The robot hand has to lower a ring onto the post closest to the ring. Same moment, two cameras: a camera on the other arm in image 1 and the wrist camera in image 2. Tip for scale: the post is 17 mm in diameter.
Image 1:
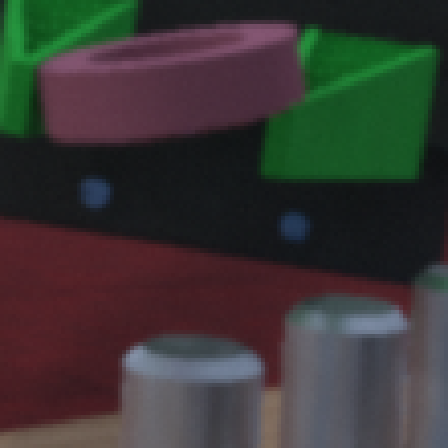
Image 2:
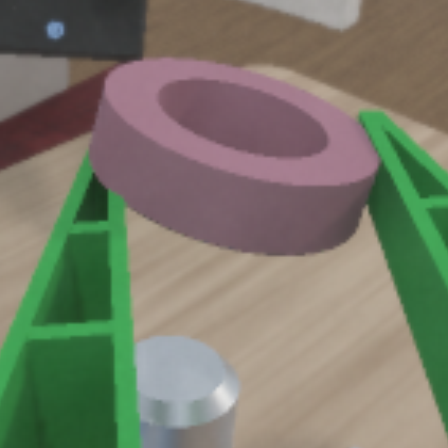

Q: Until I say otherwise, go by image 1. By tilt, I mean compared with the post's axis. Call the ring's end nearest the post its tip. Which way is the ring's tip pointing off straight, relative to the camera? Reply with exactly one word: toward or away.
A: away

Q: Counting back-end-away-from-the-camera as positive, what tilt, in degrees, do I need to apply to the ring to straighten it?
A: 2 degrees

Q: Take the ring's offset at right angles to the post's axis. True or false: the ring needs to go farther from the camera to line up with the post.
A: False

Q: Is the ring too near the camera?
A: No

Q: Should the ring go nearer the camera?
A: Yes

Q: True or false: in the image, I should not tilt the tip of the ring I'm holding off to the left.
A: False

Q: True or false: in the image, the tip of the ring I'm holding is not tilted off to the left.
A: True

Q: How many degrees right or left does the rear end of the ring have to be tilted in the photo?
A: 11° right.

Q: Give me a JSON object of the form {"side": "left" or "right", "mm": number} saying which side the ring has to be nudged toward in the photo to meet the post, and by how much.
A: {"side": "right", "mm": 3.4}

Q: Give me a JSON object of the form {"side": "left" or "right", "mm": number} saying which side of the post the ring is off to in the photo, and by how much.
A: {"side": "left", "mm": 3.4}

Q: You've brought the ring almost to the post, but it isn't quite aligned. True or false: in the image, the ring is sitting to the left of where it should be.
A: True
